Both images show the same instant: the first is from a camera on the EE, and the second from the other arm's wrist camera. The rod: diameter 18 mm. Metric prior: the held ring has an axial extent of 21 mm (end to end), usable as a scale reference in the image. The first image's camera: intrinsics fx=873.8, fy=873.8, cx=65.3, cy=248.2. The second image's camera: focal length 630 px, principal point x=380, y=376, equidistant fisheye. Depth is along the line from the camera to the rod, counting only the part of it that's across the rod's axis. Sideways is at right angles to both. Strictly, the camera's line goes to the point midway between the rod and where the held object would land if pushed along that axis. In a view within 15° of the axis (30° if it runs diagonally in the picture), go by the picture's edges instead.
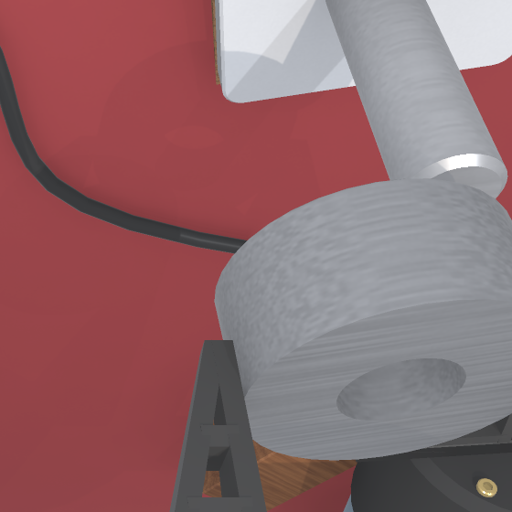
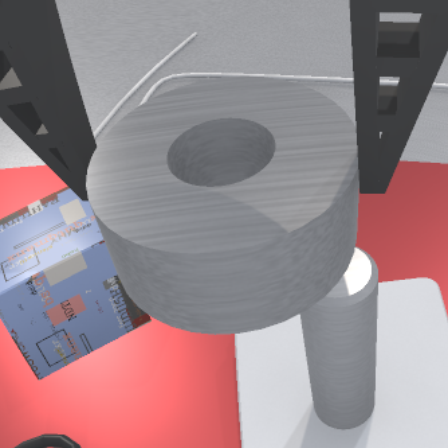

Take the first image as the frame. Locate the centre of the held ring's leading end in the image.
x=359, y=276
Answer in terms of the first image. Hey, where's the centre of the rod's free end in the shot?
x=455, y=196
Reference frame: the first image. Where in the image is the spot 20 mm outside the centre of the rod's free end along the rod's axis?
x=494, y=291
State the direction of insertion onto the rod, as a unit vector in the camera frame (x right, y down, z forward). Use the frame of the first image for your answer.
[-0.04, -0.79, 0.61]
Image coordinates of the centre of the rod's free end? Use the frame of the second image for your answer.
x=336, y=269
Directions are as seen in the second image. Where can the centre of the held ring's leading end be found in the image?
x=234, y=234
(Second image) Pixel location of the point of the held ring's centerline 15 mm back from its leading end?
x=225, y=177
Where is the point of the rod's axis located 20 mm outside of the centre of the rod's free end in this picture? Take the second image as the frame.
x=332, y=201
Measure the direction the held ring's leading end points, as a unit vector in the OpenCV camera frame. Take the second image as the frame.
[-0.06, 0.51, 0.86]
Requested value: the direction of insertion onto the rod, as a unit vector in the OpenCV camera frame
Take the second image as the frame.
[-0.02, 0.51, 0.86]
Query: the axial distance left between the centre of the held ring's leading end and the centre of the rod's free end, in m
0.0142 m
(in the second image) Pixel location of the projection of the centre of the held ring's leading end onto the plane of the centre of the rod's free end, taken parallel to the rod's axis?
x=245, y=280
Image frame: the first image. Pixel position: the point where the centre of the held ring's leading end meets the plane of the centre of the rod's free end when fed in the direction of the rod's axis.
x=339, y=210
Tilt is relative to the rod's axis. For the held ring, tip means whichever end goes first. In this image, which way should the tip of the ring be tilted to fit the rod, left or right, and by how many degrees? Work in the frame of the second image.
Right, 2 degrees
